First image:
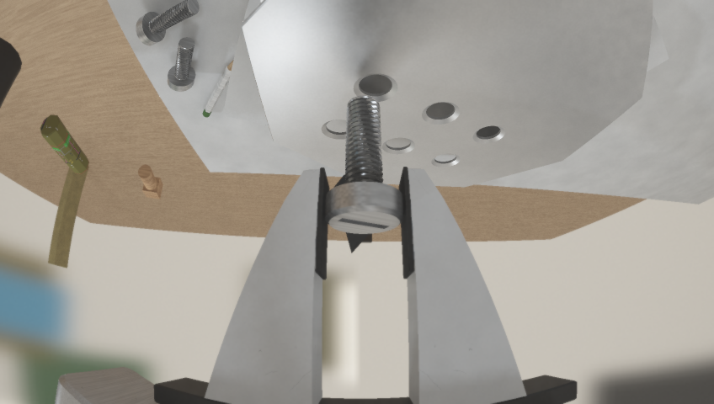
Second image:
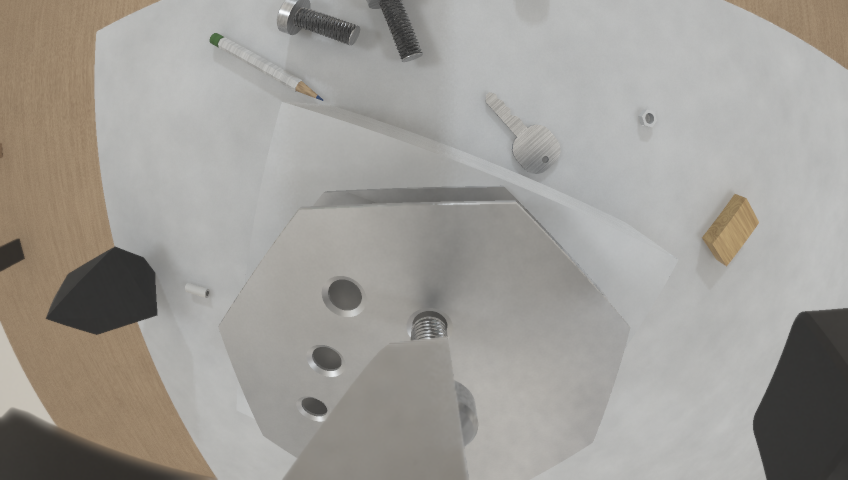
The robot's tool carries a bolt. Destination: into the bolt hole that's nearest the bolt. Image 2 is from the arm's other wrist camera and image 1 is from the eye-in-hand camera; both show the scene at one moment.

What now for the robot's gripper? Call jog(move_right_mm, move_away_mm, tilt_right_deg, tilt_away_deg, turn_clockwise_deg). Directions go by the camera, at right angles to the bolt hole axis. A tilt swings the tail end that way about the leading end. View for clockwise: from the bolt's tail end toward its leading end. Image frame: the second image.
jog(0.1, 4.8, -3, 1, 0)
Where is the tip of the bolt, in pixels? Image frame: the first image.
(363, 105)
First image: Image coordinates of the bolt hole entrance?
(375, 88)
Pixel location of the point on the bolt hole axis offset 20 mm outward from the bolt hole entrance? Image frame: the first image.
(377, 132)
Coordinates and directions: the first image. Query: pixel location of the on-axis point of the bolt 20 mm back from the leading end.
(363, 152)
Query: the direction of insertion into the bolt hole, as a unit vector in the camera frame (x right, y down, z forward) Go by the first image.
[-0.01, -0.94, 0.34]
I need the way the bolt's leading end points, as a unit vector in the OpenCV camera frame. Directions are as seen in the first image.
[0.00, -0.92, 0.39]
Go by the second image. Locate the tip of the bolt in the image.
(429, 330)
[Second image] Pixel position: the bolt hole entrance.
(429, 327)
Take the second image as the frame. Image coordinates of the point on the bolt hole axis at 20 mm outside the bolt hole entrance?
(426, 362)
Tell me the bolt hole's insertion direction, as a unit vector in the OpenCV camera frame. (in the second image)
[0.05, -0.32, 0.95]
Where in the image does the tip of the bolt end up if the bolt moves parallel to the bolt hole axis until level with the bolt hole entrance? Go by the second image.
(430, 316)
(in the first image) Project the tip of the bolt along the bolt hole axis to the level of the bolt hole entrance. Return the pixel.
(363, 86)
